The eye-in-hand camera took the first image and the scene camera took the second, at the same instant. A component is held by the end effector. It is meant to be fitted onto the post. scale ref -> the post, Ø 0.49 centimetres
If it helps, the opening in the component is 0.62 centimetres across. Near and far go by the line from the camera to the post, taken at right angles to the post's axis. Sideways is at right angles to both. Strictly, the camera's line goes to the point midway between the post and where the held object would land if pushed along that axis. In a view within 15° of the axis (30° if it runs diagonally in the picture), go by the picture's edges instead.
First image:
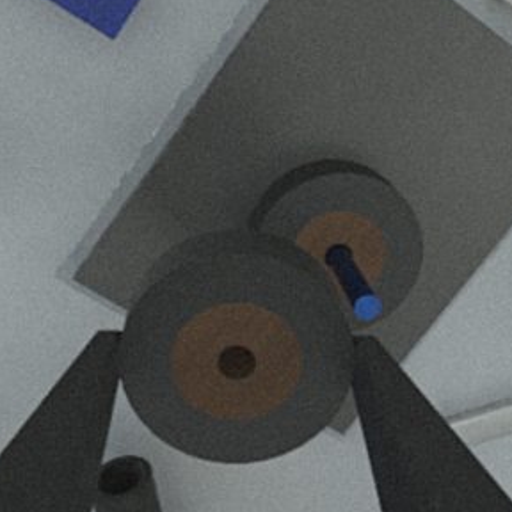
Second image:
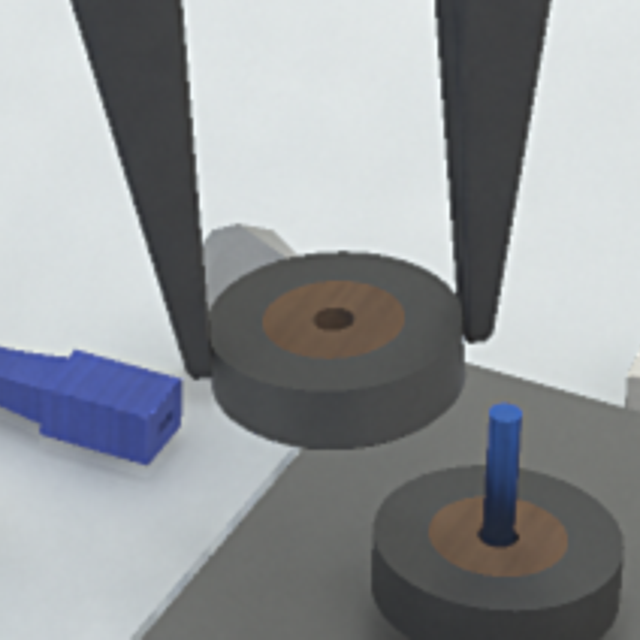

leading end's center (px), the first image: [235, 327]
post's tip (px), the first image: [367, 307]
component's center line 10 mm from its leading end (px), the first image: [236, 360]
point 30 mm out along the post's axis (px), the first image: [425, 408]
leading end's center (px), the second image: [338, 380]
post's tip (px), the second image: [505, 412]
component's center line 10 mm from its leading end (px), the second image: [333, 323]
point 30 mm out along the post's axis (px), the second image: [516, 238]
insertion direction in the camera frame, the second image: [0.02, 0.90, 0.43]
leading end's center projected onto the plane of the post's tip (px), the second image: [336, 418]
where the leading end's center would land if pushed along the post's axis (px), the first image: [231, 308]
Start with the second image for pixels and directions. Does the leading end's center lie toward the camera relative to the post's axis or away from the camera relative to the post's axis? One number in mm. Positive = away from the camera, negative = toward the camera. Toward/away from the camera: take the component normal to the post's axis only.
-4.9
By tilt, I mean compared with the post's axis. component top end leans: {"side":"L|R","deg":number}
{"side":"L","deg":6}
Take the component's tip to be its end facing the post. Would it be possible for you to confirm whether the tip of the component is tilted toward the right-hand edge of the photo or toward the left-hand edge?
It is tilted toward the right-hand edge.
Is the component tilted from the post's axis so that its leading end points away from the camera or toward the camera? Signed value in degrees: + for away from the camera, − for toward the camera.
1
